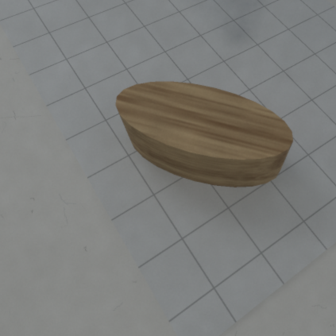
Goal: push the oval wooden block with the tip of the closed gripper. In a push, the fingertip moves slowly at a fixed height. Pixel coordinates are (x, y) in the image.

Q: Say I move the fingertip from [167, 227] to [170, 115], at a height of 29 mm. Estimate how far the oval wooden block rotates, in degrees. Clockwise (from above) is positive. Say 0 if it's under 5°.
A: 39
